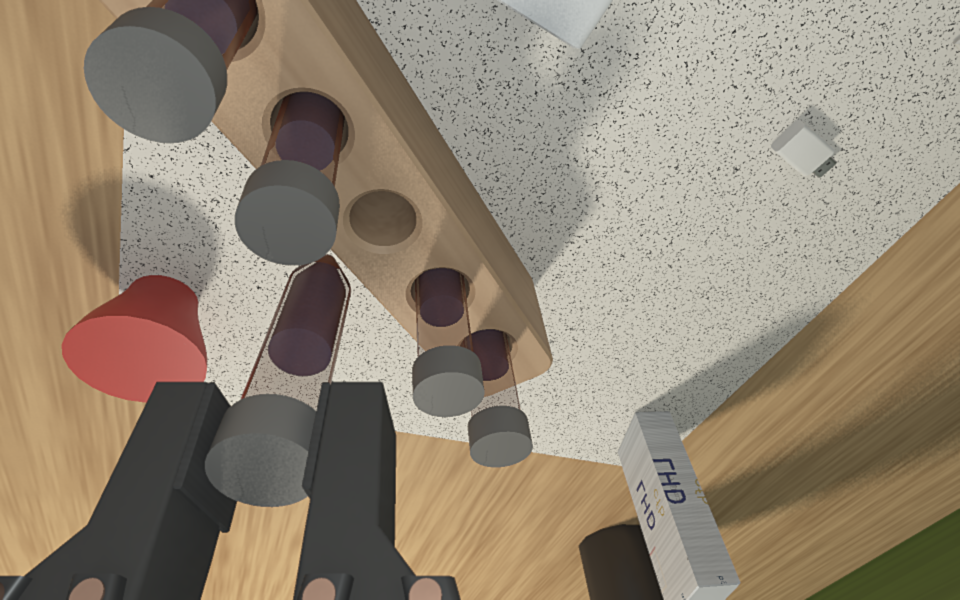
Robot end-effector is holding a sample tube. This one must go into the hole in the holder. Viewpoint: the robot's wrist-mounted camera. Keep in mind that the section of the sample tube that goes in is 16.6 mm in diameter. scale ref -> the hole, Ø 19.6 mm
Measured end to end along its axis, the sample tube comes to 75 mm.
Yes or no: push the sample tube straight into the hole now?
No. Tilt the sample tube's back end 4.1 deg right and 8.1 deg away from the camera, pivoting on its tip. Shift the sample tube 15 mm right and 9 mm toward the camera. Then slide it straight in.
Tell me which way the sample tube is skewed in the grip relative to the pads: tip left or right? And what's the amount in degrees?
left, 3.5 deg
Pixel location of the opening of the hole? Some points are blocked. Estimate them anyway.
(383, 223)
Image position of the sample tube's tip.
(328, 260)
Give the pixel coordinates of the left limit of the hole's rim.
(348, 219)
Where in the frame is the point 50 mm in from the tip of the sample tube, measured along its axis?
(292, 377)
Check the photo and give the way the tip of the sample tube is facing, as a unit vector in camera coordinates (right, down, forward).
[-0.06, -0.56, 0.83]
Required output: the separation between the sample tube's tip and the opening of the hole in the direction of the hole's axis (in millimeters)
9 mm
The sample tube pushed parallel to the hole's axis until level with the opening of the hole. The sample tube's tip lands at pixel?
(330, 241)
